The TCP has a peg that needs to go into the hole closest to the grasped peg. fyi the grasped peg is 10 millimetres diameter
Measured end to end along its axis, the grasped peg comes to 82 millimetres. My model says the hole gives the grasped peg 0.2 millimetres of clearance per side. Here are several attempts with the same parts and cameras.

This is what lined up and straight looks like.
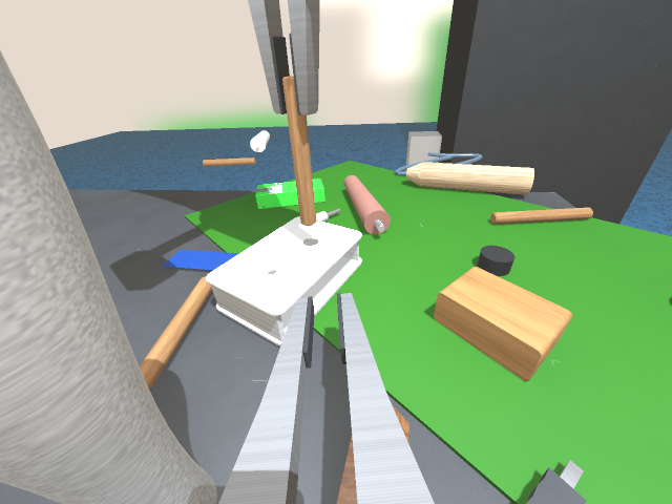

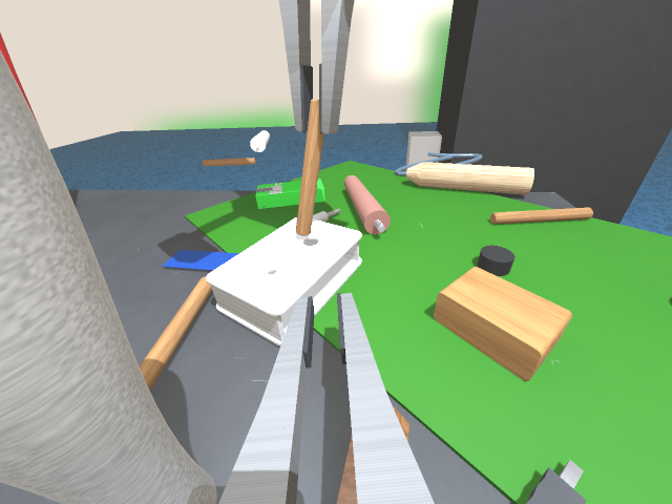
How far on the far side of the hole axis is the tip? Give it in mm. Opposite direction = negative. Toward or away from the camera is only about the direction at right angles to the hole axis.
5.0

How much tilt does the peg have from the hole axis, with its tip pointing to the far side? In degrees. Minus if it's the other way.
-4.8

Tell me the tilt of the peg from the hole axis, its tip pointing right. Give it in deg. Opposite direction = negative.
-13.0

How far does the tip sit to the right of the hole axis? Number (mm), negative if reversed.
-4.6
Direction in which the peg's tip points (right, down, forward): [-0.16, 0.89, 0.42]

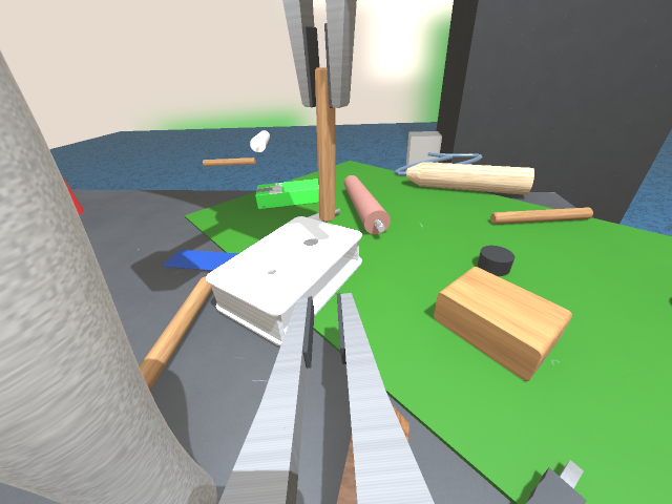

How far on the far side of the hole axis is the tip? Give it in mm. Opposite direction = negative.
-1.9

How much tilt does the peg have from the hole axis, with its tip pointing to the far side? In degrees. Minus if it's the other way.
0.4

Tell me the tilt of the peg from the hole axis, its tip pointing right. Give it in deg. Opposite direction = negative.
-3.0

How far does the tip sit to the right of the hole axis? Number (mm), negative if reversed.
12.0
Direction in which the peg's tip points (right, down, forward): [0.00, 0.85, 0.52]

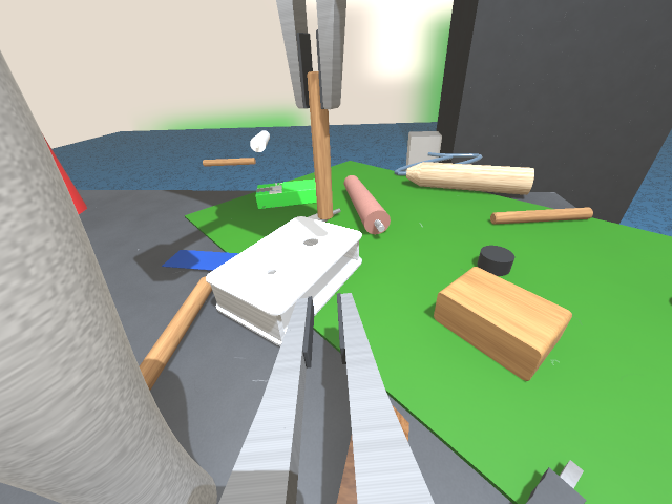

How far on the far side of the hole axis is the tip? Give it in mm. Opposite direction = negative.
2.7

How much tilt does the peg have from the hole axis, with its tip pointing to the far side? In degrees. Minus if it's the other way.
-2.3

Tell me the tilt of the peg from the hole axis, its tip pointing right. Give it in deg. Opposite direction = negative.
-0.8

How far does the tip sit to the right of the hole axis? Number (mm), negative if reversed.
11.2
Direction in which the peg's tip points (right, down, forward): [0.04, 0.87, 0.49]

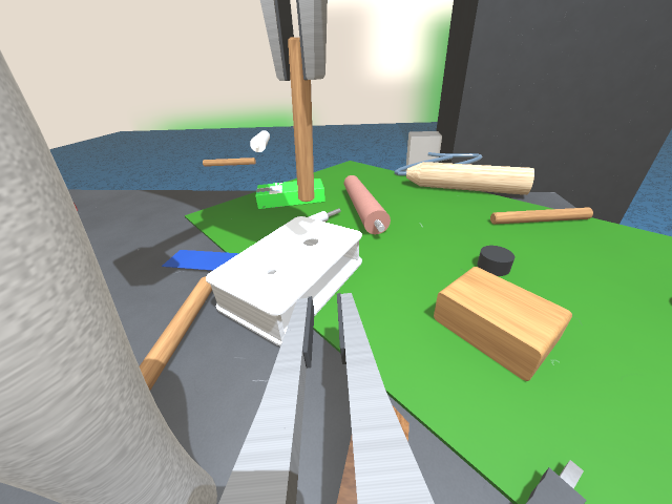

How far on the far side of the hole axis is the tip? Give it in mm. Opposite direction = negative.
2.6

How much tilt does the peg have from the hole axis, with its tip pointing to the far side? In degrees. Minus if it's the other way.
3.1

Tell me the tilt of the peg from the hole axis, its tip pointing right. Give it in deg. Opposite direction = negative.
-3.3

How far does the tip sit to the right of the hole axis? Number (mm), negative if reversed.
0.2
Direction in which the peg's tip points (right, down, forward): [-0.01, 0.83, 0.56]

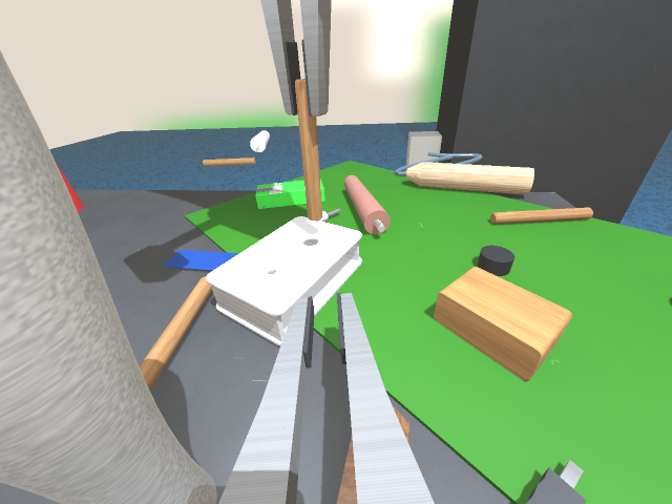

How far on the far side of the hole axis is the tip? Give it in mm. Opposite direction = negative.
8.7

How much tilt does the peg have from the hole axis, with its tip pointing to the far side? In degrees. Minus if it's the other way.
0.8

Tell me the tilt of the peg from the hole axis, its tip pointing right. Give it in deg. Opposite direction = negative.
-0.8

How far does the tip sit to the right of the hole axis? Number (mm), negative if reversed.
4.6
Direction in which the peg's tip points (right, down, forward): [0.03, 0.85, 0.53]

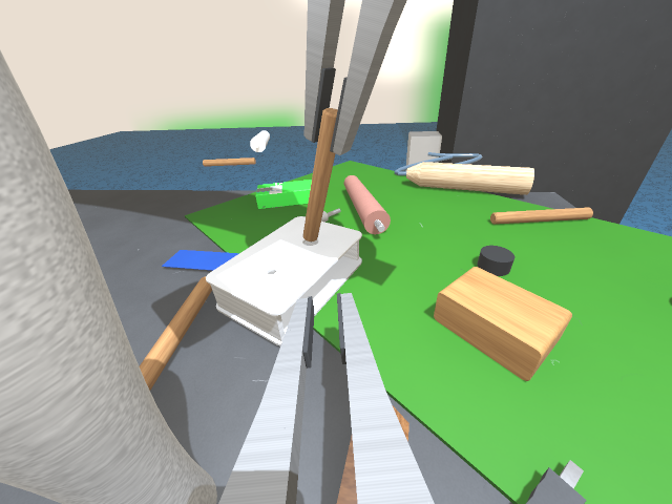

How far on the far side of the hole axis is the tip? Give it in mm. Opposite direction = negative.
-0.1

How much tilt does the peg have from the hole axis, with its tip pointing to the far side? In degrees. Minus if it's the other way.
12.6

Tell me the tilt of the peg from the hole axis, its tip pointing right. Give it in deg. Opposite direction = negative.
-12.4

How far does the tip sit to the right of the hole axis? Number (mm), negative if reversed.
-0.2
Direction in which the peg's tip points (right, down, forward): [-0.19, 0.73, 0.66]
